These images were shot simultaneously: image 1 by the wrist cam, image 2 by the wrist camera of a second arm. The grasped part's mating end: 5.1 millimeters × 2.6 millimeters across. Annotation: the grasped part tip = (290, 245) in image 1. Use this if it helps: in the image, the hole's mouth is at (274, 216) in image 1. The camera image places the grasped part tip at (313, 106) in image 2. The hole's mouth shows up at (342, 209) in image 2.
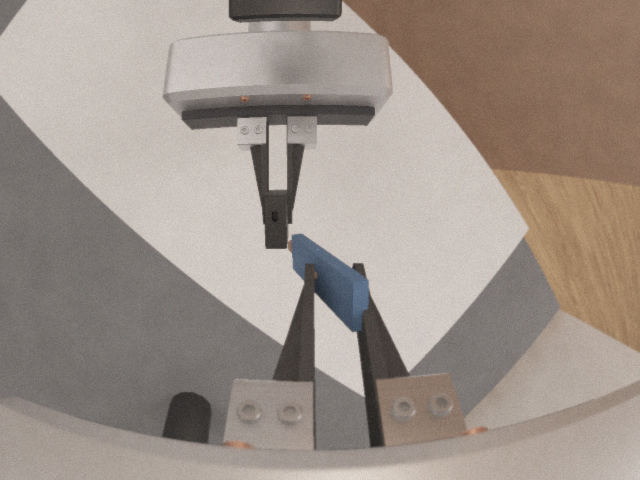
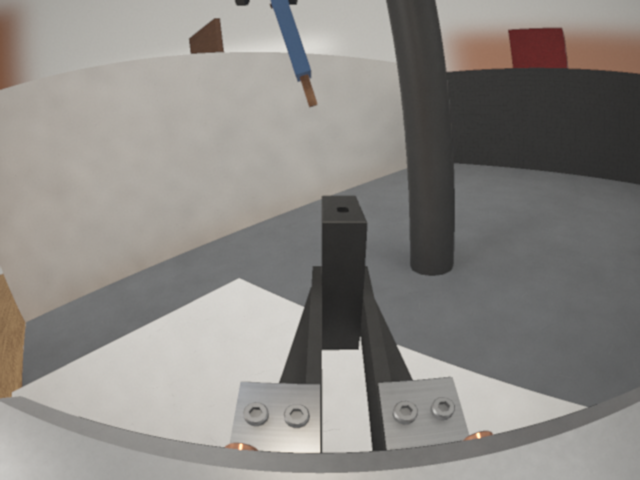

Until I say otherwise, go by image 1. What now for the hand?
Tilt the grasped part's back end 17 degrees to the left, pivoting on its tip. Move the grasped part 8.2 mm to the left and 8.3 mm toward the top of the picture. Then slide it straight in.
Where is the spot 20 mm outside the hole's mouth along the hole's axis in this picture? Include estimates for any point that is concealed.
(272, 223)
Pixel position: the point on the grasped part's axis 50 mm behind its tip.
(340, 289)
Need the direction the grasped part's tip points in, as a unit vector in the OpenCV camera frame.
[-0.36, -0.24, 0.90]
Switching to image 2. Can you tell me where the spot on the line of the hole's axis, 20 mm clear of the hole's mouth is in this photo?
(344, 137)
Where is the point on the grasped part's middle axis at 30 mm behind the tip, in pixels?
(282, 13)
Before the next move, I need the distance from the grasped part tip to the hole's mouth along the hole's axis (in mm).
28.5 mm
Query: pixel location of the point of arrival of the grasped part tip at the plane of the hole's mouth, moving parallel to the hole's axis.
(313, 201)
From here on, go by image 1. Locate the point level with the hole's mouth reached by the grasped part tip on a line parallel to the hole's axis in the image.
(291, 232)
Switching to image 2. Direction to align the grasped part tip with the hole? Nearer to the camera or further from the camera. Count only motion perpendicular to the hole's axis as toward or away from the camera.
nearer
